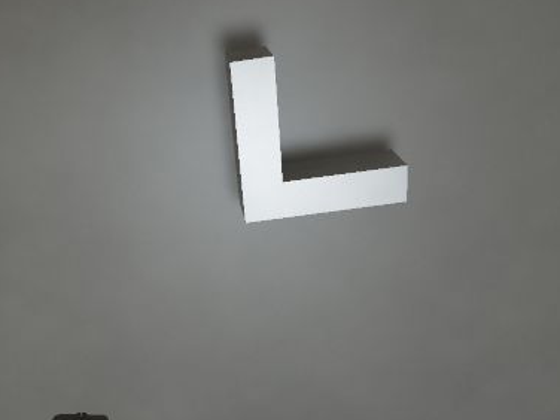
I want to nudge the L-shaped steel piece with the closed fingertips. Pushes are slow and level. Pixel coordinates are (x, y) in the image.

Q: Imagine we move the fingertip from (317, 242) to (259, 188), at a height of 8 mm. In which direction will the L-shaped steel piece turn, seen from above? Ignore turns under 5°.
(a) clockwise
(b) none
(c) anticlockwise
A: a
